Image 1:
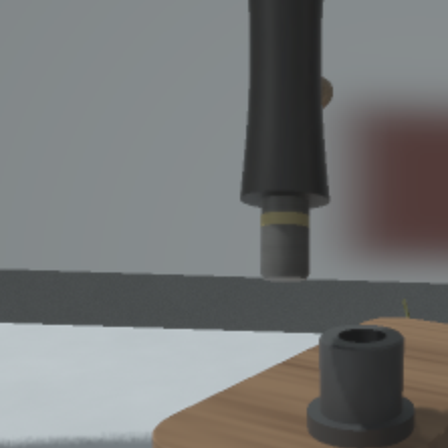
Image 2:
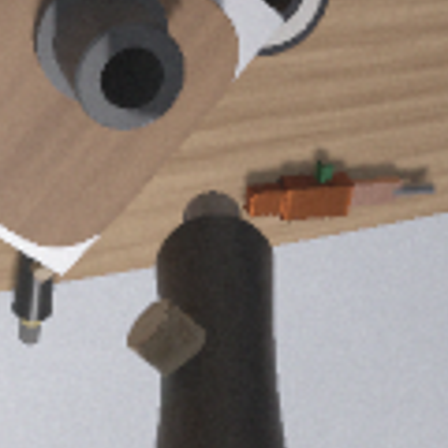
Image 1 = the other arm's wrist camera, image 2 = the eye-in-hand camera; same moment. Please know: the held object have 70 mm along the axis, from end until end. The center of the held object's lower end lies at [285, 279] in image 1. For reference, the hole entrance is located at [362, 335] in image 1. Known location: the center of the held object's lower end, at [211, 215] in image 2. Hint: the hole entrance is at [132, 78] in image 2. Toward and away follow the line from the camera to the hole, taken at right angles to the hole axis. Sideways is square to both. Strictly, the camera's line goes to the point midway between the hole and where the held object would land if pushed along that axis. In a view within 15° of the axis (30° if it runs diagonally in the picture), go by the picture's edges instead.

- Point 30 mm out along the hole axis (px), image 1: [364, 145]
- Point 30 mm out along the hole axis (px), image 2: [223, 209]
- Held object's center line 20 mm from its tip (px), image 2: [217, 315]
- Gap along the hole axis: 11 mm
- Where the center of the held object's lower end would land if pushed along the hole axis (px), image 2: [181, 169]
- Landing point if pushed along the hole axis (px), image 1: [286, 353]

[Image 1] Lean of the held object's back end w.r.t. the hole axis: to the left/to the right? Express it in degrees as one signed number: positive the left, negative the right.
0

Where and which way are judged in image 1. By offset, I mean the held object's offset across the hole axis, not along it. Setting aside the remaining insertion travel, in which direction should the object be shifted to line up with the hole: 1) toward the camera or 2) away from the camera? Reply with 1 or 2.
2

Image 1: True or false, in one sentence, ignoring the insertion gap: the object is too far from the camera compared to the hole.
False, it is not too far from the camera.

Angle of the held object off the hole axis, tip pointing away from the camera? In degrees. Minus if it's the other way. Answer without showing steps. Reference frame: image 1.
-18

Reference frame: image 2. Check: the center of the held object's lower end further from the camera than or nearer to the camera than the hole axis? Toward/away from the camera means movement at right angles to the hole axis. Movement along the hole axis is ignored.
Further

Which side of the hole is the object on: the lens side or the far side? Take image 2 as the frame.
the far side
